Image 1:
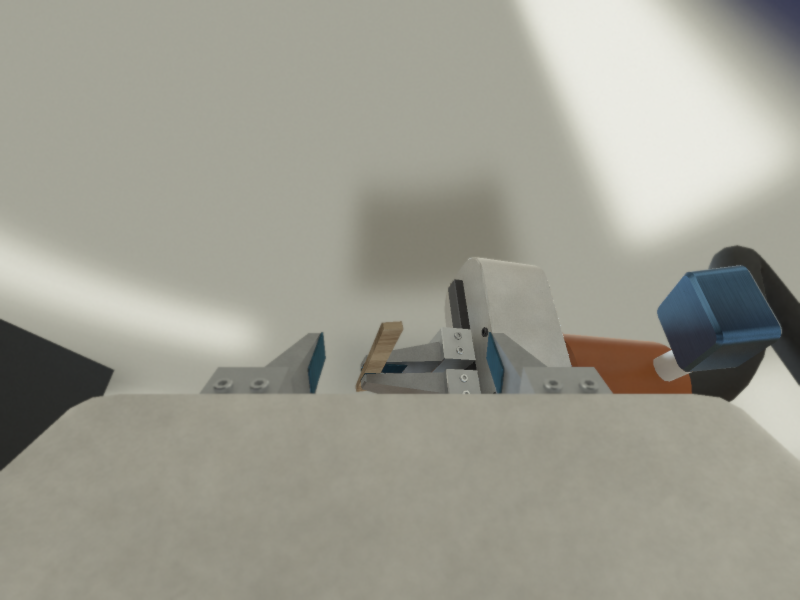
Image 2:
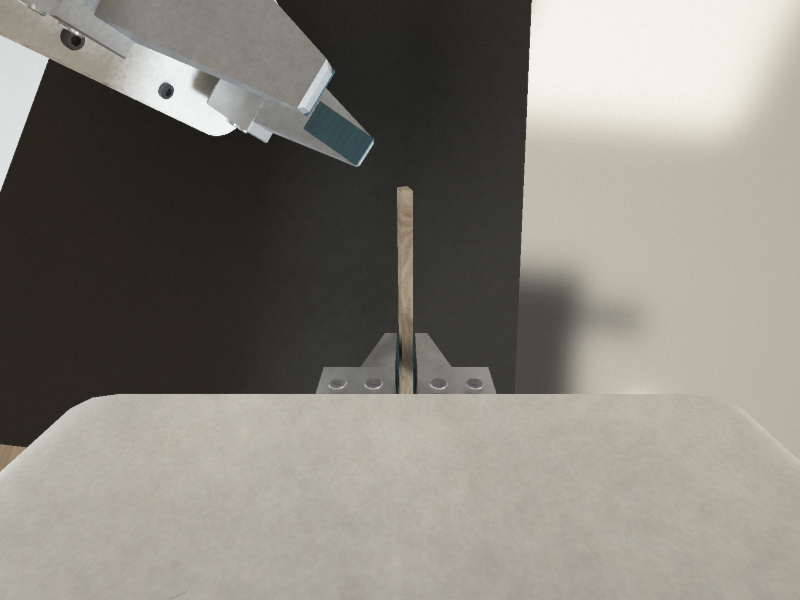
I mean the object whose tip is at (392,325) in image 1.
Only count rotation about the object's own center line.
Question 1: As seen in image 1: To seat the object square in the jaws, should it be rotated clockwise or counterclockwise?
clockwise
